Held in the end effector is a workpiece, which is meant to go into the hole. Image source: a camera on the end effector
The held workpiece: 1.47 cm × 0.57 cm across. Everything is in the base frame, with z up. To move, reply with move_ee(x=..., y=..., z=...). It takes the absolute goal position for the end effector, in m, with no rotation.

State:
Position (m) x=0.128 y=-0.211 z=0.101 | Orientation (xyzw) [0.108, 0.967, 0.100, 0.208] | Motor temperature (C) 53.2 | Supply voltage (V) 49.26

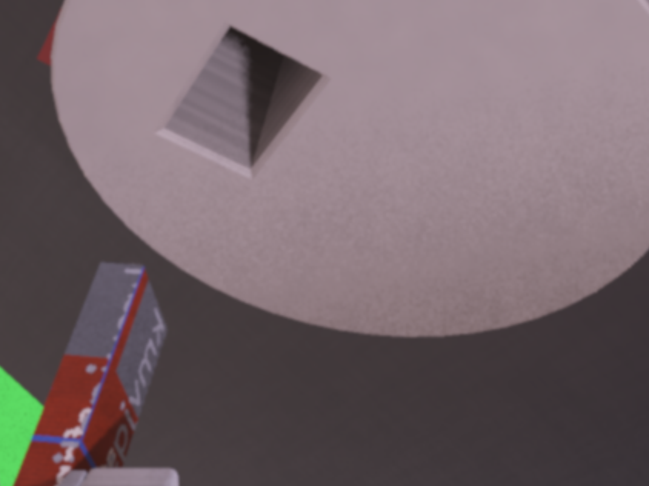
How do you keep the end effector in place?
move_ee(x=0.128, y=-0.211, z=0.101)
